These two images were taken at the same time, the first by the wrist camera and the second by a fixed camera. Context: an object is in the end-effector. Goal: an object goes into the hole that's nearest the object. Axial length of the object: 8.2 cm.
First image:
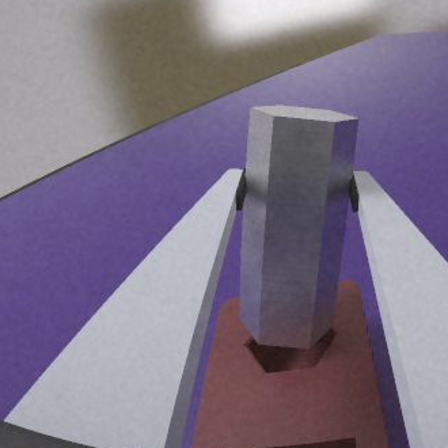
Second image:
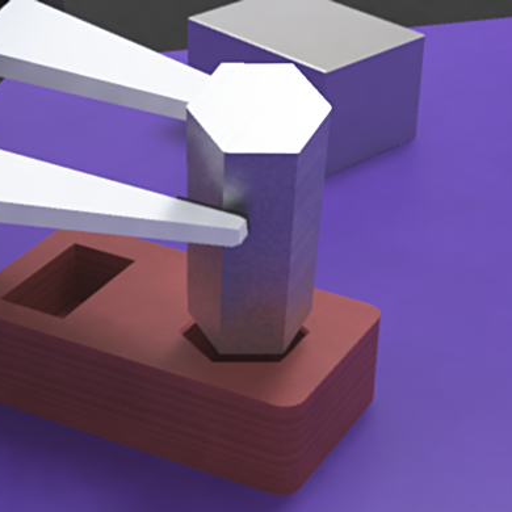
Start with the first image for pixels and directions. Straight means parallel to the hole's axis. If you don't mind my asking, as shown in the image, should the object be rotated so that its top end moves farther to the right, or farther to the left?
Its top end should move 20° farther to the left.
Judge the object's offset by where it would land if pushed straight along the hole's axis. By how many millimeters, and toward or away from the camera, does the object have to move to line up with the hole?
1.6 mm toward the camera.
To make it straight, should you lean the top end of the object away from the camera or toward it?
toward
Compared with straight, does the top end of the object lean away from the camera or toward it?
away
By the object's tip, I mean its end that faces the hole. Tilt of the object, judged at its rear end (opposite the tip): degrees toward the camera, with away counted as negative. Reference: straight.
-5°
